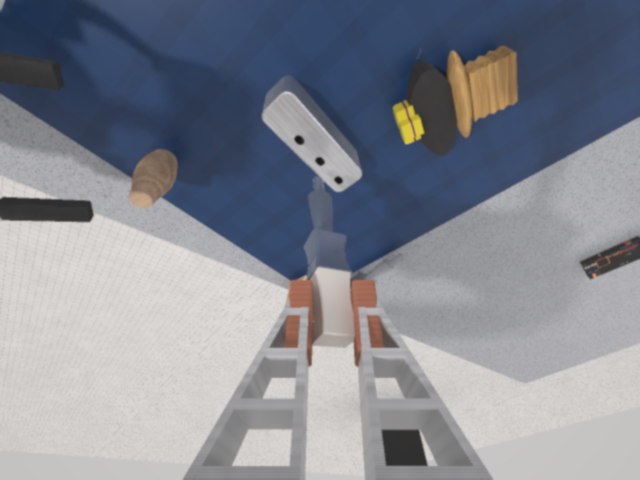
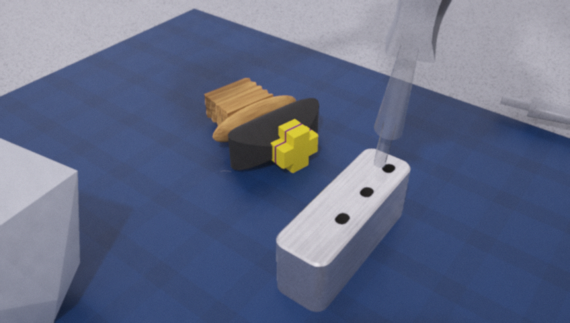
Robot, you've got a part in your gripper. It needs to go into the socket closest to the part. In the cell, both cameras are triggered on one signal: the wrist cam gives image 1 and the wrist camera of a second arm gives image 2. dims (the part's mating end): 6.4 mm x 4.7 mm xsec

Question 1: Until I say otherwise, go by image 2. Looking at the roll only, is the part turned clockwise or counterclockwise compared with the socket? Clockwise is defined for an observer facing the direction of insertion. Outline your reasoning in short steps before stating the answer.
Across its tip, its midline runs from [373, 162] to [385, 164]
Matched to the socket, that would run from [374, 160] to [384, 165]
So it's rolled about 28° counterclockwise
So: Counterclockwise

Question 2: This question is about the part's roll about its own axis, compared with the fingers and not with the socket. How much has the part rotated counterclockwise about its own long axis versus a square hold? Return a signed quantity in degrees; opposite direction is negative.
-23

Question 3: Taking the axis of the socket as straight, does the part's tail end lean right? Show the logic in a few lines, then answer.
Tip at [379, 163]
50 mm back along its center line: [410, 46]
If it were straight, that would be at [396, 48]
The difference has a component of 13.7 px right
At about 3.0 px/mm, that's 13.7 / 3.0 = 4.6 mm
Its tail end leans asin(4.6 / 50) = 5° that way, so its tip points left
So: Yes

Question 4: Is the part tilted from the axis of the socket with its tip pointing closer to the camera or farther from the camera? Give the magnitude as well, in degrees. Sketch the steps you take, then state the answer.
Tip at [379, 163]
50 mm back along its center line: [410, 46]
If it were straight, that would be at [396, 48]
The difference has a component of 5.0 px farther from the camera
At about 1.34 px/mm, that's 5.0 / 1.34 = 3.7 mm
Its tail end leans asin(3.7 / 50) = 4° that way, so its tip points closer to the camera
So: Closer, 4°
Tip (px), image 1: [318, 179]
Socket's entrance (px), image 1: [320, 161]
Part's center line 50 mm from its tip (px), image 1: [324, 243]
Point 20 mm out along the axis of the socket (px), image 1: [321, 178]
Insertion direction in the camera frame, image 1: [-0.06, -0.71, 0.70]
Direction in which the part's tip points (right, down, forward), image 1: [-0.08, -0.78, 0.62]
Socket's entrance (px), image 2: [366, 192]
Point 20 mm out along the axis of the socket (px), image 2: [371, 154]
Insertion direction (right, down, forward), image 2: [0.00, 0.77, 0.63]
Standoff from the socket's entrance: 16.7 mm
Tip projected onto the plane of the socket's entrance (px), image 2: [374, 194]
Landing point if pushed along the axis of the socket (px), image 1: [317, 165]
